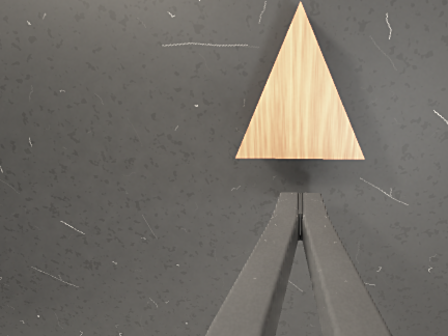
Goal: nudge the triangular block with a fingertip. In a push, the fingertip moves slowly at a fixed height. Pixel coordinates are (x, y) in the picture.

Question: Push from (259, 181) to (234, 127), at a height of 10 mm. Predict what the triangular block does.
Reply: It slides, and turns clockwise by about 30° (seen from above).

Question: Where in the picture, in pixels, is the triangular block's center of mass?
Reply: (299, 107)

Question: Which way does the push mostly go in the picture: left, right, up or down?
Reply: up
